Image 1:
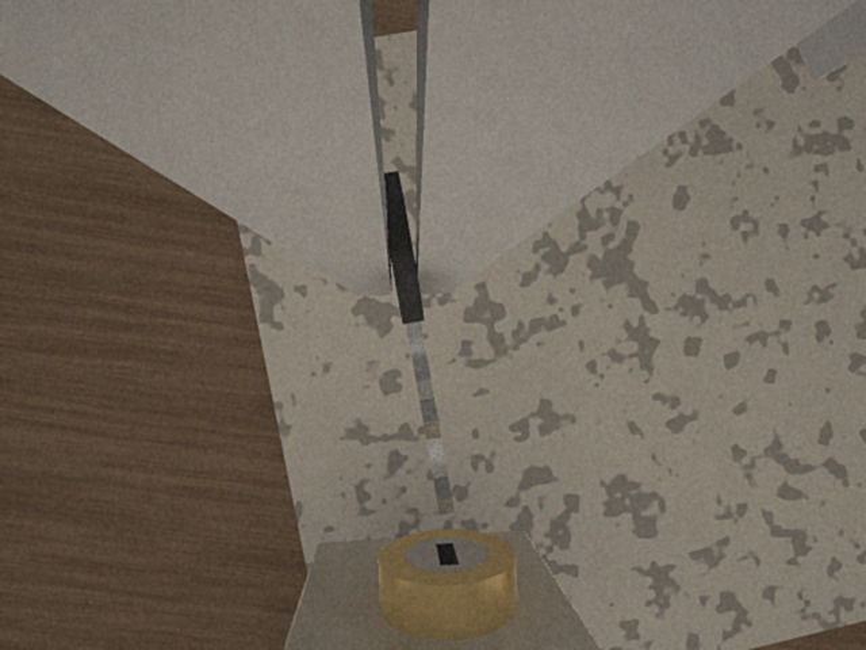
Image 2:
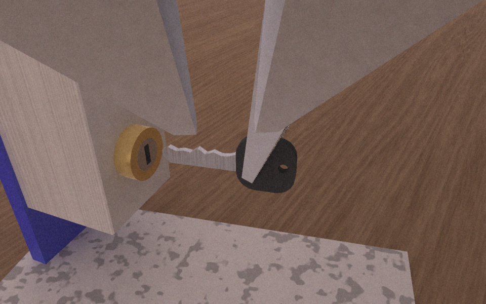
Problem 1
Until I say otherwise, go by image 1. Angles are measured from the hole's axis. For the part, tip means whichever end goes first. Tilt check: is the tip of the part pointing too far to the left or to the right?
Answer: right
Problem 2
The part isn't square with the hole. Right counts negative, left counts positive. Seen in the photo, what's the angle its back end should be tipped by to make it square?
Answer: -8°
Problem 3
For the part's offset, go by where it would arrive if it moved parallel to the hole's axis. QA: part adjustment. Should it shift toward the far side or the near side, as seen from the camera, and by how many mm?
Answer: Far side, 3 mm
